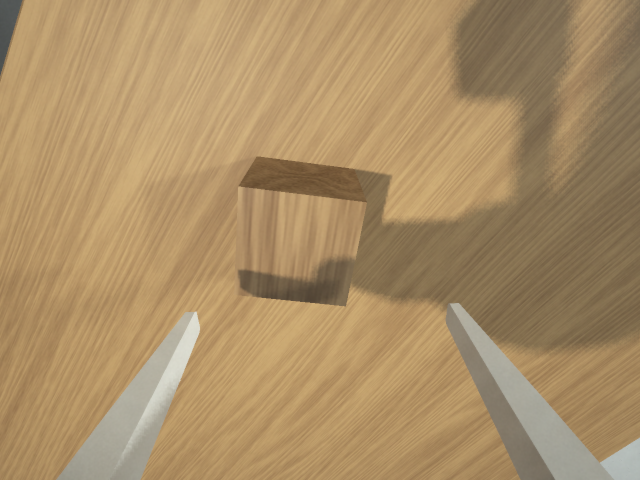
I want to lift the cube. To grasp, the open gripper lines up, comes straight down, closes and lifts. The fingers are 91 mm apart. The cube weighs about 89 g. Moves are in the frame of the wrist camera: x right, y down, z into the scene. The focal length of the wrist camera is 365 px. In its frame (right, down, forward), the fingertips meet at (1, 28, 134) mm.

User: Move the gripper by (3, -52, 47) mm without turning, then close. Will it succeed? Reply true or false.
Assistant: true

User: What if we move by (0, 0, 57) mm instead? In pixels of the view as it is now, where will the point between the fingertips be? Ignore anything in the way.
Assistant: (320, 293)

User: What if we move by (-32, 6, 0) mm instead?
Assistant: (235, 332)
